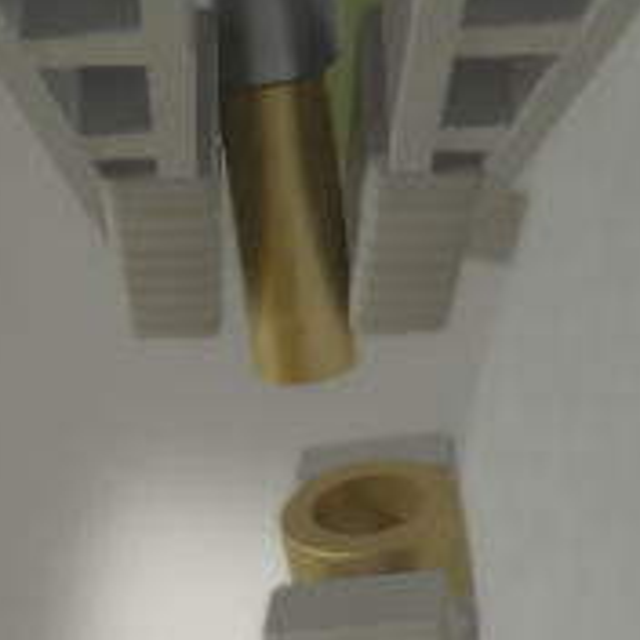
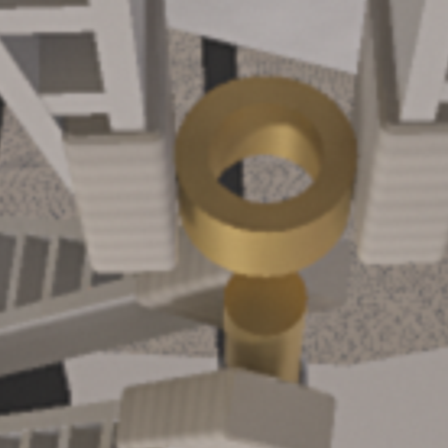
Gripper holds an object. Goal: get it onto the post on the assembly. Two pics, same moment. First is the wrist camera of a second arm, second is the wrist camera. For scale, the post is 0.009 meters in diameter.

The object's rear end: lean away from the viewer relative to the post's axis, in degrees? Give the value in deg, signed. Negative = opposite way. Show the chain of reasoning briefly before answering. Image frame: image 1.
Leading end at [368, 503]
10 mm back along its center line: [385, 595]
If it were straight, that would be at [378, 595]
The difference has a component of 0.2 px toward the viewer
At about 6.0 px/mm, that's 0.2 / 6.0 = 0.0 mm
Its rear end leans asin(0.0 / 10) = 0° that way
=> 0
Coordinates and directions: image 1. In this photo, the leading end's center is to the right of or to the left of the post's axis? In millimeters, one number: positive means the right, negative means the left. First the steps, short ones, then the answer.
Leading end at [368, 503], post at [306, 362]
Gap along the axis ≈ 14.3 mm
Pushed straight on, it lands at [353, 359]
Its miss has a component of 47.8 px to the right
Scale that way ≈ 11.78 px/mm
Offset = 47.8 / 11.78 = 4.1 mm
=> +4.1
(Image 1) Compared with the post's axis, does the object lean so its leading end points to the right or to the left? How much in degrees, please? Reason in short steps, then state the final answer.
Leading end at [368, 503]
10 mm back along its center line: [385, 595]
If it were straight, that would be at [378, 595]
The difference has a component of 7.2 px to the right
At about 10.78 px/mm, that's 7.2 / 10.78 = 0.7 mm
Its rear end leans asin(0.7 / 10) = 4° that way, so its leading end points to the left
=> Left, 4 degrees
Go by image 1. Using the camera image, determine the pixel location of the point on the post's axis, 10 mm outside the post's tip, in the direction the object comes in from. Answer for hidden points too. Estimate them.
[318, 463]
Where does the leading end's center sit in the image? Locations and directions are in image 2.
[264, 201]
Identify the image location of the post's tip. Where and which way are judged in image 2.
[265, 297]
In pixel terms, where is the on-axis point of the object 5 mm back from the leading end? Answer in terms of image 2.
[265, 173]
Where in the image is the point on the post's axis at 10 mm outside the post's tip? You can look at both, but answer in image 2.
[266, 258]
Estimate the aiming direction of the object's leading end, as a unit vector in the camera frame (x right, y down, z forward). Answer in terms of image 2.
[0.03, 0.36, 0.93]
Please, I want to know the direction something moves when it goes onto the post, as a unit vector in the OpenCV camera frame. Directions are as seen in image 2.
[0.03, 0.29, 0.96]
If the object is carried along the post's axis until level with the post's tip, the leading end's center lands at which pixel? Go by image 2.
[262, 261]
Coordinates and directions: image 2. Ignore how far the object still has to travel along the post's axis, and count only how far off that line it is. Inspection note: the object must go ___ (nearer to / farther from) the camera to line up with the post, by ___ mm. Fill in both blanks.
Nearer to, 4.1 mm
